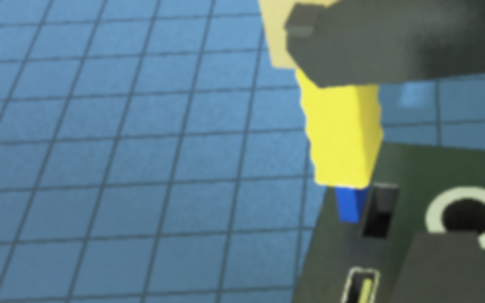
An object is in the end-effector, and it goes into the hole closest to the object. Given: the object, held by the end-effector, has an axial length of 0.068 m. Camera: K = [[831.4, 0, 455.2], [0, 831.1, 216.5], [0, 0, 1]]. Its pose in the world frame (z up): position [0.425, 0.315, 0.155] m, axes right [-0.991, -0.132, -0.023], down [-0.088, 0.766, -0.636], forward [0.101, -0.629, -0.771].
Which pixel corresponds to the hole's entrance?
[380, 210]
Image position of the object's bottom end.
[356, 201]
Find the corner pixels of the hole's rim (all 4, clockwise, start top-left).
[374, 184], [398, 186], [386, 237], [360, 235]
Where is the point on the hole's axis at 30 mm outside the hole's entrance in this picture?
[365, 105]
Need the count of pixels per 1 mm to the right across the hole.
4.7
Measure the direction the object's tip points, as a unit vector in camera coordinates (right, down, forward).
[0.01, 0.68, 0.73]
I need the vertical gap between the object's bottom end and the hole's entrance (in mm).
3
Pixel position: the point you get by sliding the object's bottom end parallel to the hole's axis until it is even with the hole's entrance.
[357, 208]
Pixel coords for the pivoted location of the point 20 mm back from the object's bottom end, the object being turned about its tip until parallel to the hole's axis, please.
[344, 133]
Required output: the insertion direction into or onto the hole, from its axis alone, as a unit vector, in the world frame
[0.00, 0.00, -1.00]
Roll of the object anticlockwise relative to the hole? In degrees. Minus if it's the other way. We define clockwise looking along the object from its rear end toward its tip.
0
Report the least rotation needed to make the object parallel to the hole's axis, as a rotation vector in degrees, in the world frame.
[-3, 0, 0]
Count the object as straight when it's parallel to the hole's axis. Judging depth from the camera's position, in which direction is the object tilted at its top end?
Away from the camera's position
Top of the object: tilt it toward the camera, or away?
Toward
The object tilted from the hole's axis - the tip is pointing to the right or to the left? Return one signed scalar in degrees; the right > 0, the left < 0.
-1
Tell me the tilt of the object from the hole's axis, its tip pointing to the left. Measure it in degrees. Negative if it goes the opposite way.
1
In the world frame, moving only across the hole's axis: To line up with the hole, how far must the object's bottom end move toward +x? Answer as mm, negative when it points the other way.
-5
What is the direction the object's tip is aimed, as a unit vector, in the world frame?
[0.01, 0.06, -1.00]
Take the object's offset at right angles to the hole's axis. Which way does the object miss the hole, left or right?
left
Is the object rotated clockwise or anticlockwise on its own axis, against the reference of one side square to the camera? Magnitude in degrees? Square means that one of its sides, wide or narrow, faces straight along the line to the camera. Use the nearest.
18° clockwise
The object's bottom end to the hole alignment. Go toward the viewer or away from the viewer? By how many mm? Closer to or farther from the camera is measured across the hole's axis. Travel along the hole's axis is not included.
1 mm toward
